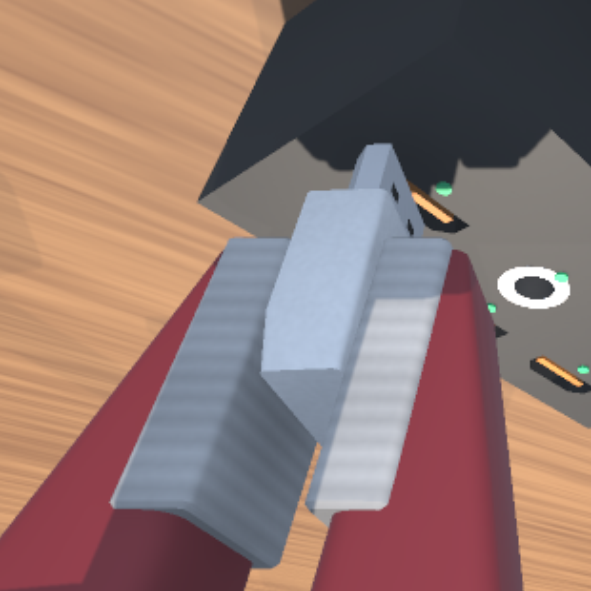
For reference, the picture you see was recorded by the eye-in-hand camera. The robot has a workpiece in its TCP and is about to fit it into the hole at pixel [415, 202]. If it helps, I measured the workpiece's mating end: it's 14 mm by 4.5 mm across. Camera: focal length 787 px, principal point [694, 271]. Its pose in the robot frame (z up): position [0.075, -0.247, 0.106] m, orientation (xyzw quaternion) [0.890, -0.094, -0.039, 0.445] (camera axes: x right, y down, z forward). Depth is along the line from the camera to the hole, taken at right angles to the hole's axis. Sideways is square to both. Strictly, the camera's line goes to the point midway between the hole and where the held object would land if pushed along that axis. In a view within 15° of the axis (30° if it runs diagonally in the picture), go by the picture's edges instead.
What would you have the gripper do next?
Turn the workpiece 32.6° anticlockwise, as seen from its back end. Shift the workpiece 3.3 mm to the right and 5.0 mm further from the camera. Then push it straight in.
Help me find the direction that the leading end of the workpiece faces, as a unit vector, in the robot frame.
[-0.04, -0.01, -1.00]
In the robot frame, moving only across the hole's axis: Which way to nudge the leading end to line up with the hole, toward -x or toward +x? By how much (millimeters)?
0.4 mm -x
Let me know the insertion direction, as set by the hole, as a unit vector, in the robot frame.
[0.00, 0.00, -1.00]
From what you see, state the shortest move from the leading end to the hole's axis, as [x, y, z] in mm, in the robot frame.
[-0.4, -6.0, 0.0]
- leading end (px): [390, 186]
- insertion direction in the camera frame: [-0.01, -0.80, 0.60]
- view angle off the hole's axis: 50.6°
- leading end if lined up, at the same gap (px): [411, 218]
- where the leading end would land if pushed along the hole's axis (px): [395, 170]
